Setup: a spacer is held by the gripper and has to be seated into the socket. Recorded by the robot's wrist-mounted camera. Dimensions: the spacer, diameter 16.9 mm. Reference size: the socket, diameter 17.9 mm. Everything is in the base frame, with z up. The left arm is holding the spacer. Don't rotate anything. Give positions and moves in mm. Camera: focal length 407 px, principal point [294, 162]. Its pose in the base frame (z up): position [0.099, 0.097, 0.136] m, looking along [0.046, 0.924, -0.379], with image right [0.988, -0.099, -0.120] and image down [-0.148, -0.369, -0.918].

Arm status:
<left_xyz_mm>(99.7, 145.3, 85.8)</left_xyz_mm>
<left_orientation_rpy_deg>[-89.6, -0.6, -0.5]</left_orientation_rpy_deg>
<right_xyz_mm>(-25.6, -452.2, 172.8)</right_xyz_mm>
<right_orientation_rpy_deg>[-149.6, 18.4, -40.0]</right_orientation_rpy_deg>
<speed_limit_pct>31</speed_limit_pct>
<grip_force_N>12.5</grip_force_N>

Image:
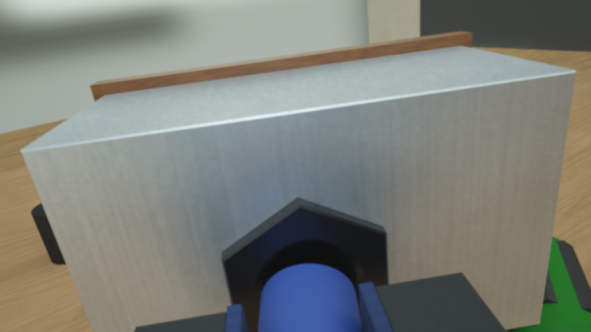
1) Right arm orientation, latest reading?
[-149.6, 18.4, -40.0]

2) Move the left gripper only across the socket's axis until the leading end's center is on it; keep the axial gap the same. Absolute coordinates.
(100.5, 145.3, 86.4)

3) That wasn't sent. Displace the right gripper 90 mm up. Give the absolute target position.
(-25.6, -452.2, 262.8)
